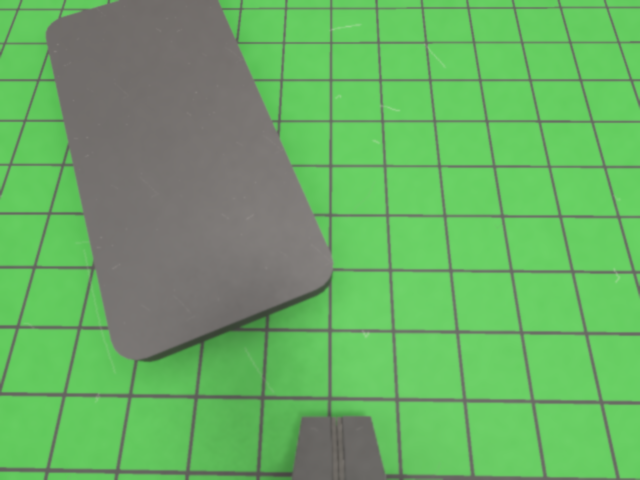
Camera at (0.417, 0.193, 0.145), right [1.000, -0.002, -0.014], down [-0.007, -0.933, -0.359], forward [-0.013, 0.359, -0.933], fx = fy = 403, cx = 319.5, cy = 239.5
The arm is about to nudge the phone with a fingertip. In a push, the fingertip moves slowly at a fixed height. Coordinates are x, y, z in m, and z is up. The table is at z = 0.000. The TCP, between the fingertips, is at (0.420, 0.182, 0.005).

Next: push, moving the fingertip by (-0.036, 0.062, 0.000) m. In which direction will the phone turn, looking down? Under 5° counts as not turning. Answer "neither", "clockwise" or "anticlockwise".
neither

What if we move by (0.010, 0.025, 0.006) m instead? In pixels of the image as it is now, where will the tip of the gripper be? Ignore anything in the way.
(365, 347)
